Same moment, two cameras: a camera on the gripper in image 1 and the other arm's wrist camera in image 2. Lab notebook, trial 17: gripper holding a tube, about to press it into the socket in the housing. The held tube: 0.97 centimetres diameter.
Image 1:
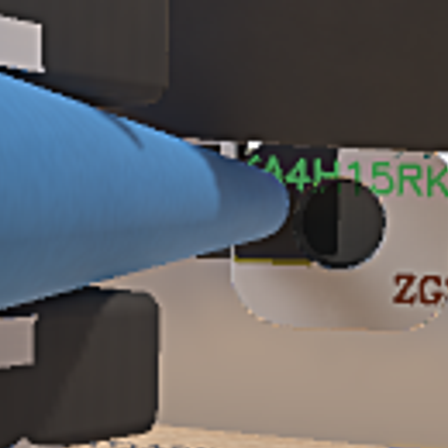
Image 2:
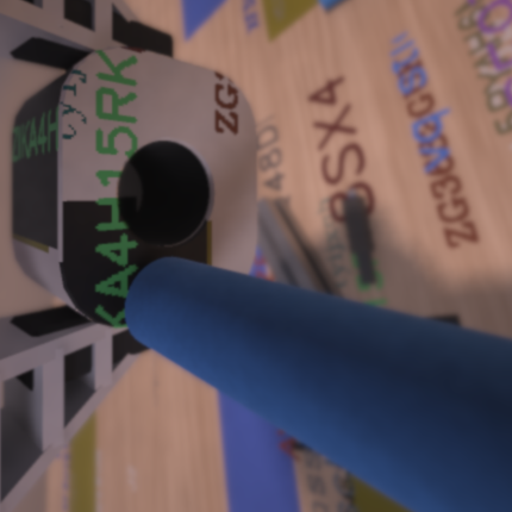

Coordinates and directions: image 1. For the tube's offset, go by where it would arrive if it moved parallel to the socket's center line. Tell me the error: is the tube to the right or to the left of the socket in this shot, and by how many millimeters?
To the left, 11.7 millimeters
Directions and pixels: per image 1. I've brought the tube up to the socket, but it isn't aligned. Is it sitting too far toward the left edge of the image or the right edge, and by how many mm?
The left edge, 11.7 mm
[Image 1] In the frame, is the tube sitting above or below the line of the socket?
Above
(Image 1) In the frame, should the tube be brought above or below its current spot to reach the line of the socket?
Below
